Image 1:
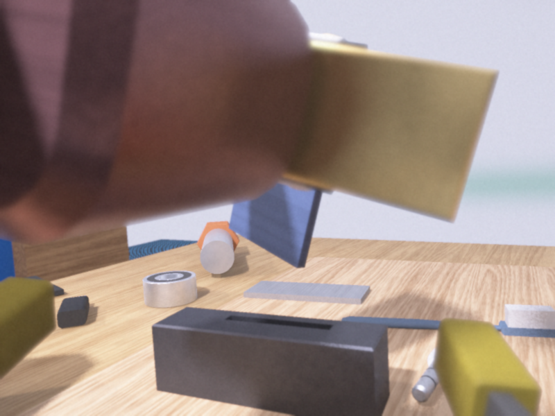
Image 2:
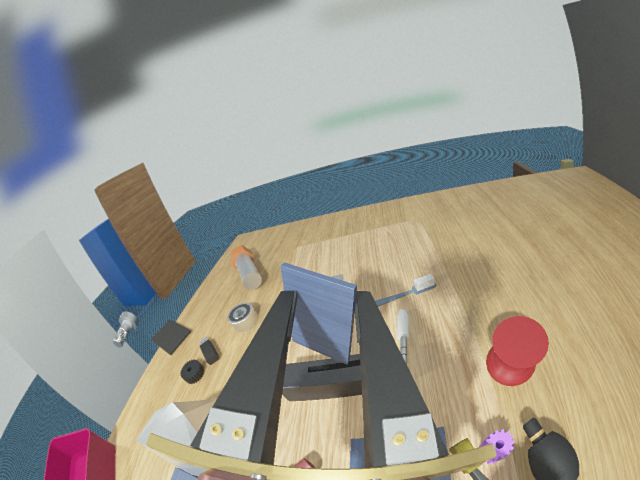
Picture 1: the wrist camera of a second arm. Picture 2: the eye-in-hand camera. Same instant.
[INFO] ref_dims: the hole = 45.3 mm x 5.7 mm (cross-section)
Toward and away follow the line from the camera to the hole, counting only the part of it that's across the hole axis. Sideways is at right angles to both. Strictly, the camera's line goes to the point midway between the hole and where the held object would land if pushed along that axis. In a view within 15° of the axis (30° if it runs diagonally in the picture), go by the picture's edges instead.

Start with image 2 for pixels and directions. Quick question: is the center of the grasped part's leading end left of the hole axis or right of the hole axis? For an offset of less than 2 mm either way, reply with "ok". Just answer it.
Left
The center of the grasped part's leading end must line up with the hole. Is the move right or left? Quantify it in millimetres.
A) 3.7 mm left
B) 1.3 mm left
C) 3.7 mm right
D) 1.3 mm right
C
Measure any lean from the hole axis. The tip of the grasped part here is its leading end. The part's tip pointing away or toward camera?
away
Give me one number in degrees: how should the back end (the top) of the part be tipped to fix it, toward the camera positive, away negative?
-7°
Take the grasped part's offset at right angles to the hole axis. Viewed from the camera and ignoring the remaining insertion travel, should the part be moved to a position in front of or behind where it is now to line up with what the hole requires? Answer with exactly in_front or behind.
behind
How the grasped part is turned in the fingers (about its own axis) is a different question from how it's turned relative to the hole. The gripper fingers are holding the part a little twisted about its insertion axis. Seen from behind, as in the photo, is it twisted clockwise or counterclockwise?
Clockwise
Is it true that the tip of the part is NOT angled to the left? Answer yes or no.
no
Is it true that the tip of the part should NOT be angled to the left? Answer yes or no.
yes
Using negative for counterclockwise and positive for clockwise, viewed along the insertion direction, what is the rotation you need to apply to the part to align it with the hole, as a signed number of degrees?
-26°
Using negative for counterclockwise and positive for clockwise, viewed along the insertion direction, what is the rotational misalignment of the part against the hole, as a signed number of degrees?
+26°
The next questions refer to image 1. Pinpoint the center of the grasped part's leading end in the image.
x=263, y=246
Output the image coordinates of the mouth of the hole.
x=277, y=322
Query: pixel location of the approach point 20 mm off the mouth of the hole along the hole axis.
x=274, y=273
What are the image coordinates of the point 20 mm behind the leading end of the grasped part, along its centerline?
x=274, y=196
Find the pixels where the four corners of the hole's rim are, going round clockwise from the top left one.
x=224, y=319, x=231, y=315, x=333, y=324, x=329, y=330
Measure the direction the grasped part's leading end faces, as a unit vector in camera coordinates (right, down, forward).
[-0.21, 0.96, 0.20]
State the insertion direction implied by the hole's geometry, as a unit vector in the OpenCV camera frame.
[0.05, 0.99, 0.09]
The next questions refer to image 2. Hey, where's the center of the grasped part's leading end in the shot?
x=320, y=351
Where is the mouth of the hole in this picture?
x=334, y=366
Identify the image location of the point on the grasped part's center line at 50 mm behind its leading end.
x=317, y=301
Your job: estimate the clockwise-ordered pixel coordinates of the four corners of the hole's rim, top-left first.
x=308, y=366, x=362, y=358, x=362, y=364, x=307, y=372
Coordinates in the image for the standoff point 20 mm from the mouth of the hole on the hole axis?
x=327, y=353
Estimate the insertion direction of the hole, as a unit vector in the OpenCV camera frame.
[0.31, 0.83, 0.47]
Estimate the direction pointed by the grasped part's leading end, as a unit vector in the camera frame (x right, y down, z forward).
[0.03, 0.86, 0.51]
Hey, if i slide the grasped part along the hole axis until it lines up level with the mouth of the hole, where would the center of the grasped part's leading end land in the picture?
x=332, y=372
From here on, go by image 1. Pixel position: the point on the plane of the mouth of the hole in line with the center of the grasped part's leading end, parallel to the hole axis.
x=268, y=326
